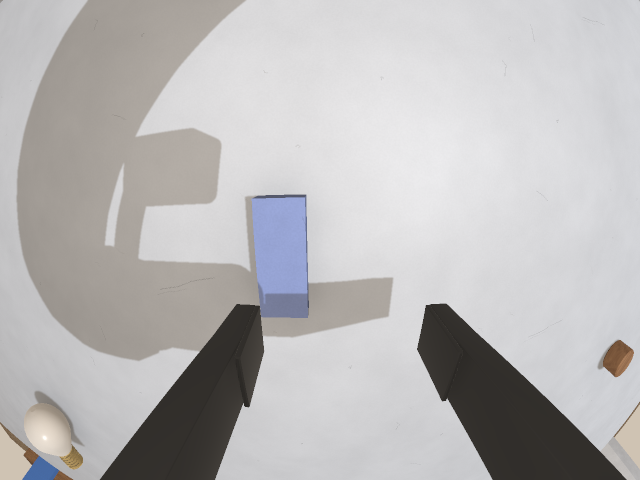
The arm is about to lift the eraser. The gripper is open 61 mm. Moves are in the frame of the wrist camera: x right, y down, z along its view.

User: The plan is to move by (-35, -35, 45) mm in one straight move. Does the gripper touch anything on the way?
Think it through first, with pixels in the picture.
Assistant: Path of the gripper's tip: (343, 331) to (269, 238)
Height above the table: 30 mm to -22 mm
After 40 mm, a finger hits the table at (363, 248).
Answer: Yes

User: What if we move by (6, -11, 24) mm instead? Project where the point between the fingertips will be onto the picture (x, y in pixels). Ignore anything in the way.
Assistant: (353, 290)
